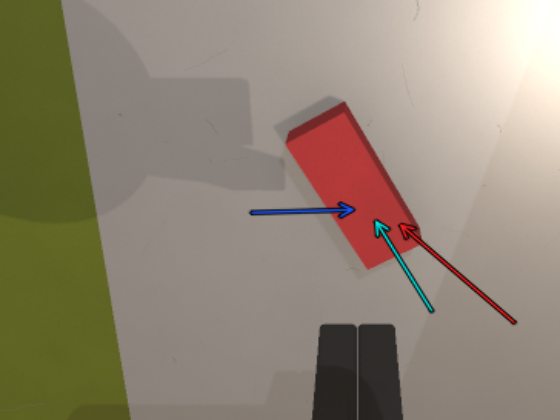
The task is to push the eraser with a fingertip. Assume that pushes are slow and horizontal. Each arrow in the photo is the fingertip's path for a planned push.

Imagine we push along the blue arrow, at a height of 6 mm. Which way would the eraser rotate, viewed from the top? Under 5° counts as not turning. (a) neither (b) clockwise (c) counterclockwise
c
